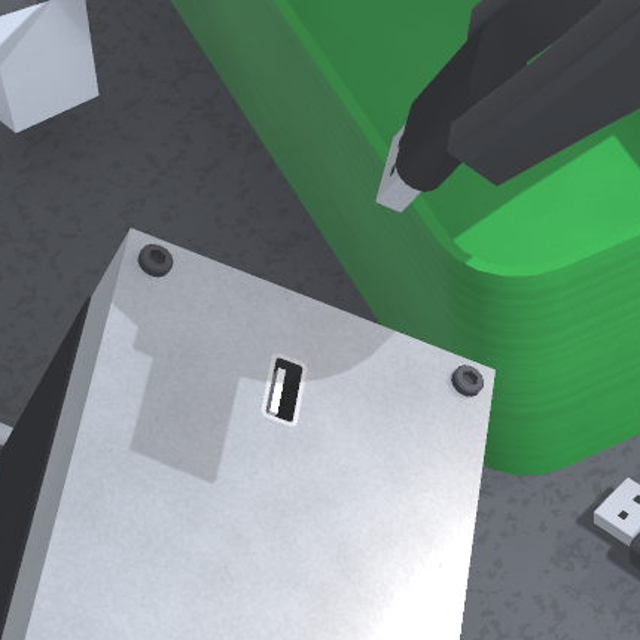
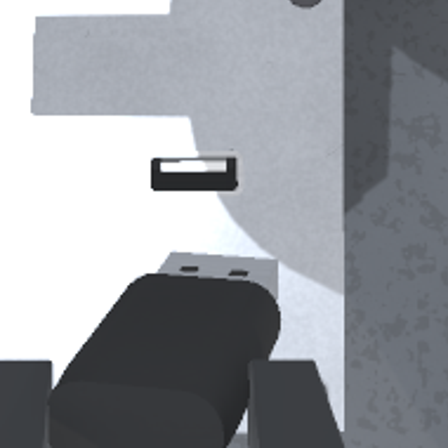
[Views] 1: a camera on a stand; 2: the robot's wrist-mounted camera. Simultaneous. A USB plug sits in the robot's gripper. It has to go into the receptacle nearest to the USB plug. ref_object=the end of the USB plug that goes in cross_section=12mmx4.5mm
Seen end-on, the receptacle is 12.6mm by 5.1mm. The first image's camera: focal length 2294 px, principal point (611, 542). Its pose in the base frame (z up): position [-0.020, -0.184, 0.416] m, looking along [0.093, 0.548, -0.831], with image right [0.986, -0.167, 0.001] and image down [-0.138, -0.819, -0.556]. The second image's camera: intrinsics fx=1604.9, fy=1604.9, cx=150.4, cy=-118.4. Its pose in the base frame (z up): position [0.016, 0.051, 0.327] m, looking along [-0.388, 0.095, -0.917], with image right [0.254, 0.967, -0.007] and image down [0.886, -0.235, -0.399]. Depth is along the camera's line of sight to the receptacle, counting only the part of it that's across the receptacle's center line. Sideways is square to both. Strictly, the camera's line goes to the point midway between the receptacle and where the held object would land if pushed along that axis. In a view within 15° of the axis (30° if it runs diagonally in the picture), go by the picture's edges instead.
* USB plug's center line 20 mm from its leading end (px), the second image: (184, 341)
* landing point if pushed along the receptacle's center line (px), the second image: (205, 139)
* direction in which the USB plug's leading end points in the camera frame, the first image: [-0.44, 0.25, 0.86]

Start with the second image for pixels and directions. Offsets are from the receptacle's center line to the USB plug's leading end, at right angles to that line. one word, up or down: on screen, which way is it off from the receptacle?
up

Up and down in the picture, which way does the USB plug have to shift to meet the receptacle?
Down
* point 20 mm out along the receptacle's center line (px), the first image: (327, 330)
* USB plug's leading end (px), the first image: (396, 175)
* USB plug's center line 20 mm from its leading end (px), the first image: (445, 123)
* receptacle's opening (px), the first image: (284, 389)
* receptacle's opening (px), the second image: (194, 173)
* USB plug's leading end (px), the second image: (224, 274)
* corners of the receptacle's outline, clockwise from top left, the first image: (276, 356), (303, 366), (292, 423), (265, 413)
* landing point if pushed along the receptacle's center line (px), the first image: (259, 372)
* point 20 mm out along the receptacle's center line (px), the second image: (198, 213)

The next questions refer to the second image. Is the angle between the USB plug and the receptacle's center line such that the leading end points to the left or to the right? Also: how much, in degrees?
14 deg right

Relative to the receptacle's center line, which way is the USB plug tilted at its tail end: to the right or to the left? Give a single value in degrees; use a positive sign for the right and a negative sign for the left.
-14
